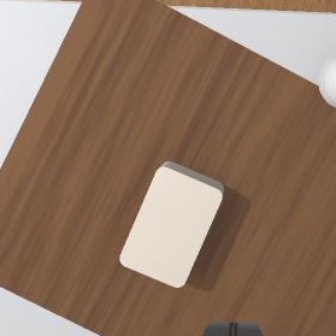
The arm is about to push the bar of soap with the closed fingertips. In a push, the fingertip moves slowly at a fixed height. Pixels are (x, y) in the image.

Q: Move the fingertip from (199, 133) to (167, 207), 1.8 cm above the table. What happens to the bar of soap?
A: It slides, and turns counterclockwise by about 20° (seen from above).
